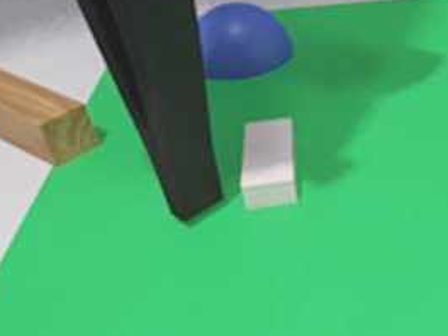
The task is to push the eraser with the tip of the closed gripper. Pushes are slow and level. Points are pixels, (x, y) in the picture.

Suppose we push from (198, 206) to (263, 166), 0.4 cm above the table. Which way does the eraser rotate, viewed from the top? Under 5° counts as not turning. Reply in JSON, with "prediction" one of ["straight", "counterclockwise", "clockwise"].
{"prediction": "counterclockwise"}
